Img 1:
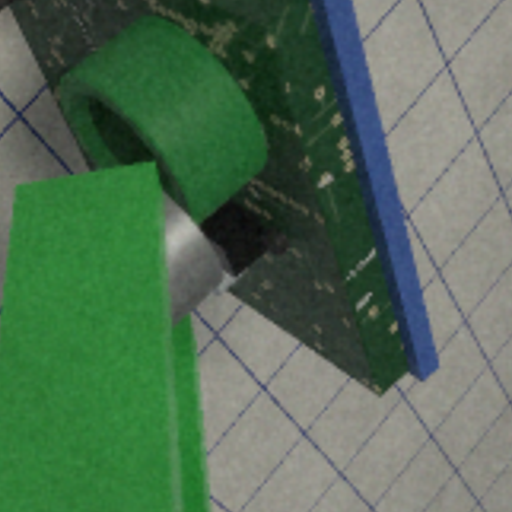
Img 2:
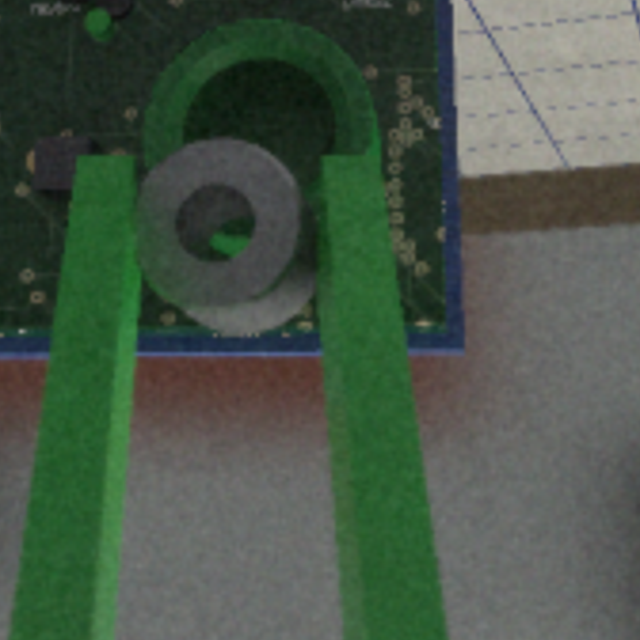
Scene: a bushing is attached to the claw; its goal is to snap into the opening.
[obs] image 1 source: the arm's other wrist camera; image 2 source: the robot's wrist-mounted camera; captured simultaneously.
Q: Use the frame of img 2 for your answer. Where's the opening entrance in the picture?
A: [256, 126]
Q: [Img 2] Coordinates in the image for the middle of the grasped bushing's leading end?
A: [243, 252]
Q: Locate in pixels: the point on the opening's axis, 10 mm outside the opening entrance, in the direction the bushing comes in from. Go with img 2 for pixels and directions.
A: [243, 102]
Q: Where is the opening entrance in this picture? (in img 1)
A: [122, 157]
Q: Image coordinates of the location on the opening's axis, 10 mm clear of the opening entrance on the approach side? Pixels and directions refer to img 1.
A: [70, 200]
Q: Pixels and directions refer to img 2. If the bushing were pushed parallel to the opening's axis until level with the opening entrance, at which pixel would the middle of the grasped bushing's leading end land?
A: [249, 260]
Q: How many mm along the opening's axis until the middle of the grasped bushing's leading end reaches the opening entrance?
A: 4.7 mm
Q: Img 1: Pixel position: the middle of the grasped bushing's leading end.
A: [173, 229]
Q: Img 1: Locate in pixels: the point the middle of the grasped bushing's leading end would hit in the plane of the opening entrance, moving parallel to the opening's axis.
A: [198, 207]
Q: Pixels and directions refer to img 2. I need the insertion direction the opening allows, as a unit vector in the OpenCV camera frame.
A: [0.17, 0.28, 0.94]
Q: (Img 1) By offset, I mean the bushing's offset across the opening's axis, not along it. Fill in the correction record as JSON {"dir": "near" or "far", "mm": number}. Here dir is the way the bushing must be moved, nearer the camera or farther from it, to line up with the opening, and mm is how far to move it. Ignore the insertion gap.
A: {"dir": "far", "mm": 11.4}
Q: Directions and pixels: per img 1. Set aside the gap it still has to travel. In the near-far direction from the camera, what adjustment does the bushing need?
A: Move it farther from the camera.
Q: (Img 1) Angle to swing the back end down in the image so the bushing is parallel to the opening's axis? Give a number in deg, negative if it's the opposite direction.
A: -1
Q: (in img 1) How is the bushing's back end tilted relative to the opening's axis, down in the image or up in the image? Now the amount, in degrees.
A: down, 1°
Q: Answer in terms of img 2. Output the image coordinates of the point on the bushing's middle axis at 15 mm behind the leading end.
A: [216, 224]
